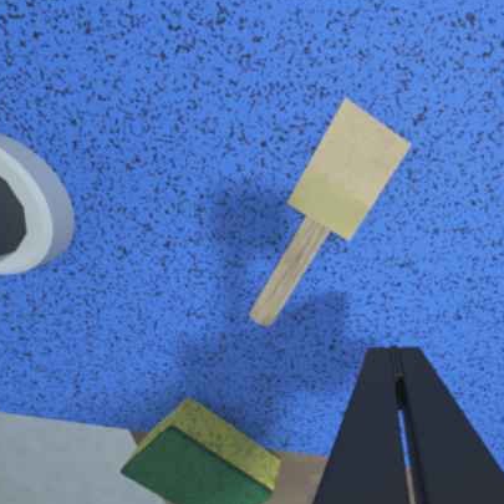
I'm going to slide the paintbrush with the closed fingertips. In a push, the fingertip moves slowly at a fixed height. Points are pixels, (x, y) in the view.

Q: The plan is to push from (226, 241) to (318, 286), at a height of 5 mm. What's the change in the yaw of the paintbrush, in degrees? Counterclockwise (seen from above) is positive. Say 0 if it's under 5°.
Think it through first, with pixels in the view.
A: In the view, it goes mostly right.
The center of mass is at (324, 213).
The push's line passes below the center of mass.
Pushing right, below the center of mass, turns it counterclockwise.
Answer: 28
